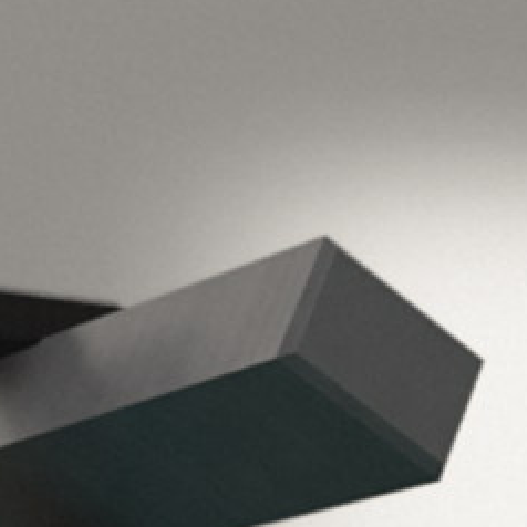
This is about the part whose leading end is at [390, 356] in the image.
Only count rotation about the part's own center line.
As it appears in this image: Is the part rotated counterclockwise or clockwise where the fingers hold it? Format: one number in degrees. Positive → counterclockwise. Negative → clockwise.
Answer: -27
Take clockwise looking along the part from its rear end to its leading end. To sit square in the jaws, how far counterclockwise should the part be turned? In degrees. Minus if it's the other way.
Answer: -27
